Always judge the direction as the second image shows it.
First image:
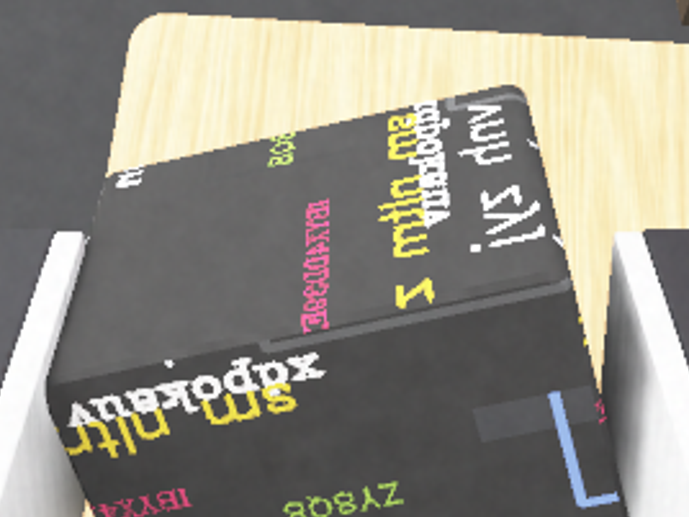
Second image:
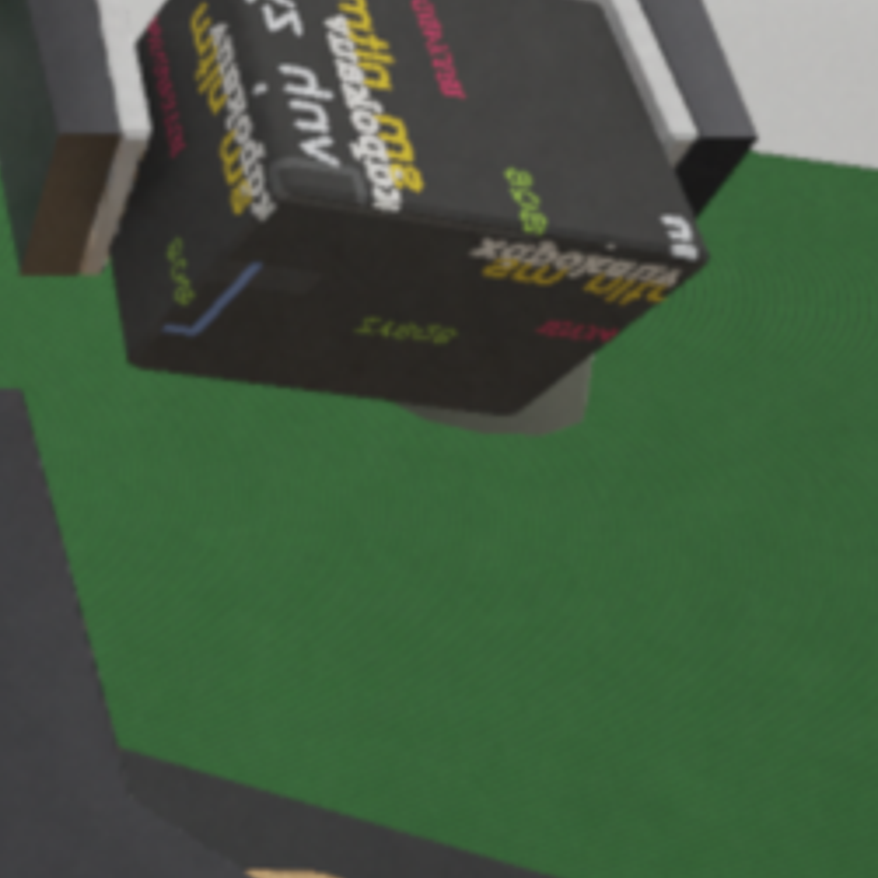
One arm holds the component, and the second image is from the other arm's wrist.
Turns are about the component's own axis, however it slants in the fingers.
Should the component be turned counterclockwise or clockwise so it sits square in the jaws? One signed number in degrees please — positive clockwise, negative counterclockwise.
-14
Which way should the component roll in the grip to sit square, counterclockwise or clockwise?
counterclockwise
